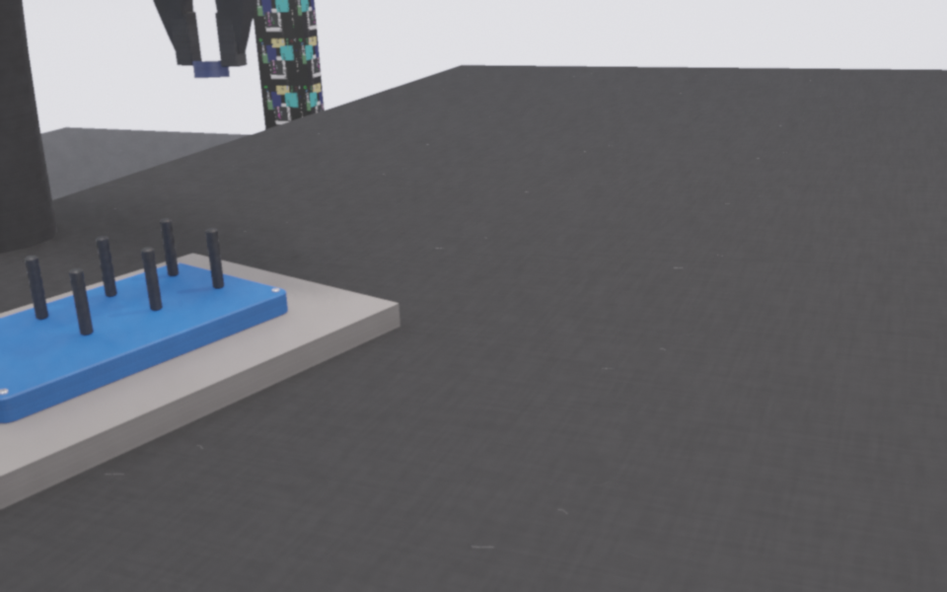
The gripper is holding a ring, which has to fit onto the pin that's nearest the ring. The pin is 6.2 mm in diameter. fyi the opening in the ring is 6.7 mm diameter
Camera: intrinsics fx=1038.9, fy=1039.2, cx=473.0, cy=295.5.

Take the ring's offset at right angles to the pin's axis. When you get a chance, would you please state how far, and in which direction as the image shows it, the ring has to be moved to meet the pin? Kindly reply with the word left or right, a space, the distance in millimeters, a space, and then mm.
left 9.9 mm
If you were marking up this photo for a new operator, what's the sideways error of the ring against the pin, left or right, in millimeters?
Right, 9.9 mm
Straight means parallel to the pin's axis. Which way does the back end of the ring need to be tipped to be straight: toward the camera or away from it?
The back end needs to be tipped toward the camera.
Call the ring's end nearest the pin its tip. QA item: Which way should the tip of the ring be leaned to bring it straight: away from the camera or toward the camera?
The tip should be leaned 6° away from the camera.
